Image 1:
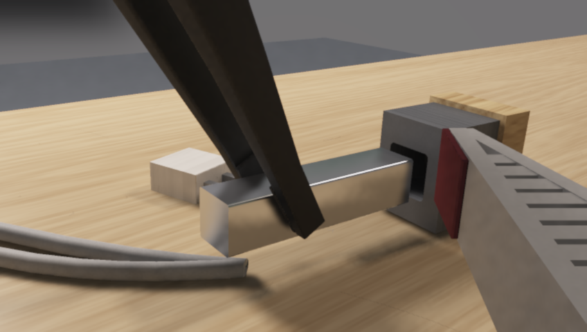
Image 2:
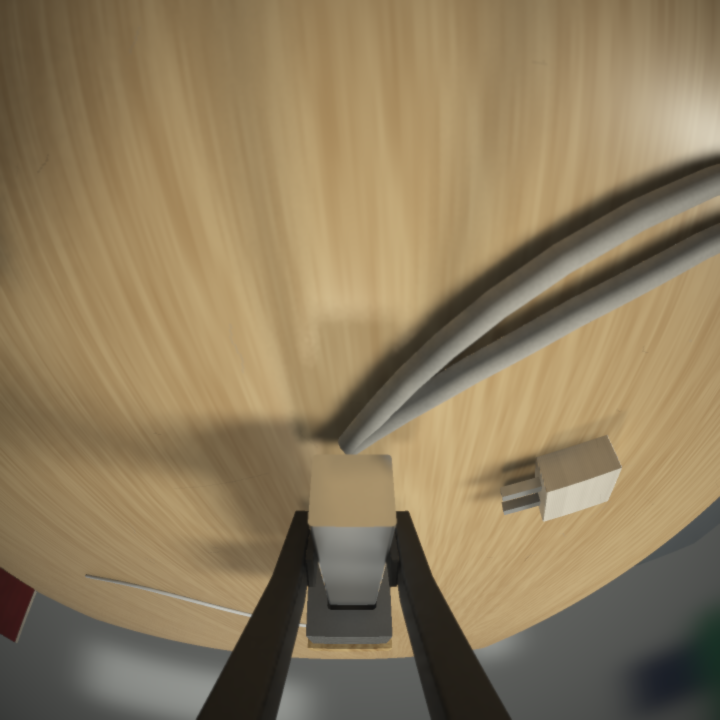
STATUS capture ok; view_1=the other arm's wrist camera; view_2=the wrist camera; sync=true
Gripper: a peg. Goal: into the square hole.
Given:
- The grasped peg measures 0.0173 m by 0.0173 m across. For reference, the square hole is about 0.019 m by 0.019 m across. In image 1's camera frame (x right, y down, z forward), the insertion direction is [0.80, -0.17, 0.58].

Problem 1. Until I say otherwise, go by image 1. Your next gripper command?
It's lined up and straight, so guide it straight in.
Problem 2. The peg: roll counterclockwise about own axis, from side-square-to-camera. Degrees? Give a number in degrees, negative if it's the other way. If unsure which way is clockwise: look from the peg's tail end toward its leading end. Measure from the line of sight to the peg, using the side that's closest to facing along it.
-29
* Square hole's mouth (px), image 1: (406, 171)
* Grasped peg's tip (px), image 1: (393, 174)
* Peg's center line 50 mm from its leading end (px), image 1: (287, 202)
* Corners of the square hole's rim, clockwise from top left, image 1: (390, 141), (428, 155), (422, 202), (386, 186)
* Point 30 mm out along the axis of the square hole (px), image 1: (348, 186)
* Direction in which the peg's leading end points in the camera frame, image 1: [0.80, -0.18, 0.58]
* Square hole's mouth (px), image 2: (351, 587)
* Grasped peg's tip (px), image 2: (352, 583)
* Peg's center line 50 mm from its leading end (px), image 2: (352, 537)
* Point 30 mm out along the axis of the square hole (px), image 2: (351, 566)
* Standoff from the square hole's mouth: 7 mm
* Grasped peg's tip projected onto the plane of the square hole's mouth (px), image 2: (352, 587)
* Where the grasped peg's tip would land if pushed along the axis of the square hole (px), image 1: (406, 171)
